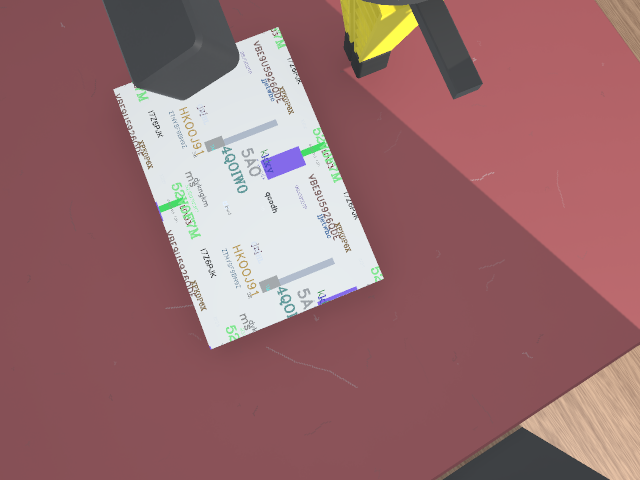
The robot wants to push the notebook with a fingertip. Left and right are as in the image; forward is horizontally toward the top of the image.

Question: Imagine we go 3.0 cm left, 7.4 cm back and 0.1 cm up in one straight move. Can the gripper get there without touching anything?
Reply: No.
